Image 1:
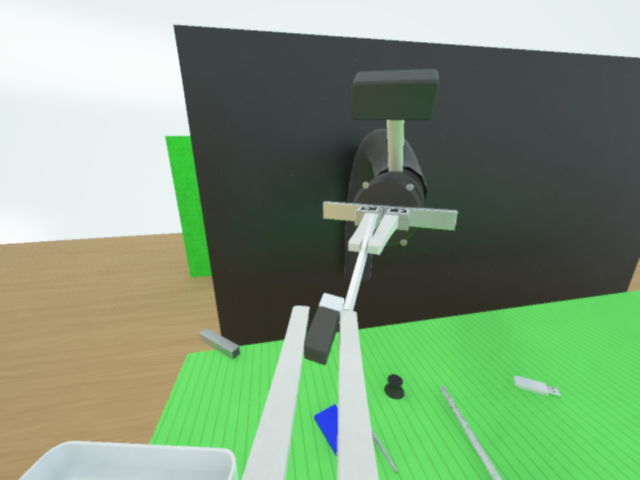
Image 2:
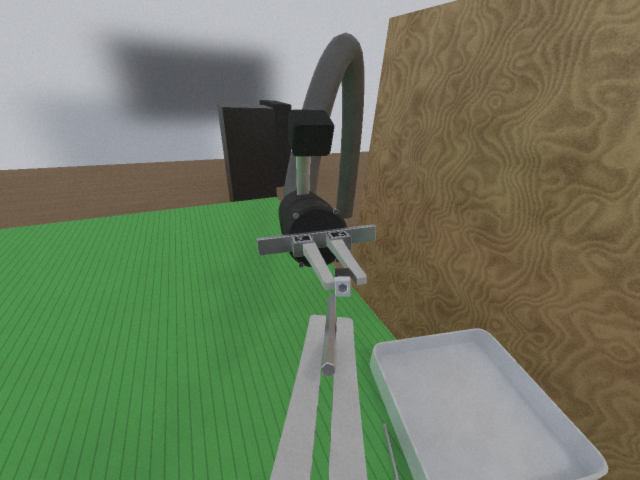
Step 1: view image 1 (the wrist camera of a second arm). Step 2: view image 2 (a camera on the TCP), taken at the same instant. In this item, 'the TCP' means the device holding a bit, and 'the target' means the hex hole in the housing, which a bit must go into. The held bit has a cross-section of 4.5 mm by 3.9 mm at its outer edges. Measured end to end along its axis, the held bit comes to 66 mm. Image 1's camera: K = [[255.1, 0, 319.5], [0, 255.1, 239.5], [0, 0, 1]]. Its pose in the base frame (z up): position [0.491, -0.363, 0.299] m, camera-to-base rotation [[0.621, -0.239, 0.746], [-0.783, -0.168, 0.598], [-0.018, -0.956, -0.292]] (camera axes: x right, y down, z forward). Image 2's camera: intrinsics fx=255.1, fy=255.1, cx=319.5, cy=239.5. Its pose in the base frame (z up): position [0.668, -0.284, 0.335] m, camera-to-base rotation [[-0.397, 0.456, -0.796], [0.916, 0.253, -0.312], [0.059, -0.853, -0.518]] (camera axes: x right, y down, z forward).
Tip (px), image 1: (347, 312)
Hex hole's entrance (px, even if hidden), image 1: (333, 302)
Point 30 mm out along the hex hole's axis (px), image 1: (351, 254)
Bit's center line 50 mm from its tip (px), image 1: (368, 233)
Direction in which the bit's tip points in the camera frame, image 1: [-0.31, 0.67, -0.67]
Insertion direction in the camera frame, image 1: [-0.33, 0.61, -0.72]
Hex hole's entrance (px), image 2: (342, 288)
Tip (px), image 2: (332, 297)
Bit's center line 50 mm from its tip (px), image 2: (329, 342)
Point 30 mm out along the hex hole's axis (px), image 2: (343, 313)
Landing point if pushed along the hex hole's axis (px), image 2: (332, 297)
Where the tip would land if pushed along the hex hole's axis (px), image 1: (347, 312)
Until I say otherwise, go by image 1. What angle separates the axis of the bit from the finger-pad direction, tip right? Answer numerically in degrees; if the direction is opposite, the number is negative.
1
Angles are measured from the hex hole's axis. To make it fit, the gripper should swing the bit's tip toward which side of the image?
Left
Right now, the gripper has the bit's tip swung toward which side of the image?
Right
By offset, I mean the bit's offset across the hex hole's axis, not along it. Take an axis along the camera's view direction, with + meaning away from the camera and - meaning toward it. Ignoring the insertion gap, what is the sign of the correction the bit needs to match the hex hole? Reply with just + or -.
-
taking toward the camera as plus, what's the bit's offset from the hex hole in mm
-4 mm
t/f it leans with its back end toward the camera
true
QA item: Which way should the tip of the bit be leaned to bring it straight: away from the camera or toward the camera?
The tip should be leaned 4° toward the camera.
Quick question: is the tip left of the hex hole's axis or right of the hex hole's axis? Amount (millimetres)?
Right, 6 mm
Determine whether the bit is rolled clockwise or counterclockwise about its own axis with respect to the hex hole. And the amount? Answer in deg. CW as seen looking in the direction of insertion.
Unclear from this view: probably between 4° counterclockwise and 34° counterclockwise. A closer look or another angle would help.
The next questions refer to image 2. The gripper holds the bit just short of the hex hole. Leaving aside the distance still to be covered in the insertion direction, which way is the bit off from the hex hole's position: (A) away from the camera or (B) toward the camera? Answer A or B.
A
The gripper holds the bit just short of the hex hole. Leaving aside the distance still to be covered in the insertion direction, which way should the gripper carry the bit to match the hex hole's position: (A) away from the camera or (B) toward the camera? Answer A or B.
B
